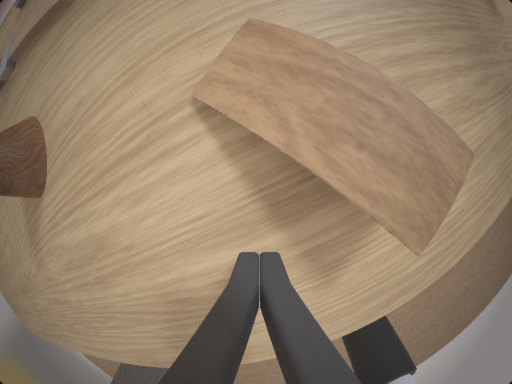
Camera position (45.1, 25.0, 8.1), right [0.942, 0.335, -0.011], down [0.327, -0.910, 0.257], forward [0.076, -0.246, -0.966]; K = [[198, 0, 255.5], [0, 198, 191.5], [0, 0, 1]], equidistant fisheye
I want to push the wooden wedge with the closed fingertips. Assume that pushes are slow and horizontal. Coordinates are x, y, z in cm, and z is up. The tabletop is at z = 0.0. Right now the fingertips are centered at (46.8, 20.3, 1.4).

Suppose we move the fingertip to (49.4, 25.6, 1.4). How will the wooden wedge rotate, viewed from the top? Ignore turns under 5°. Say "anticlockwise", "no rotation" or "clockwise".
anticlockwise
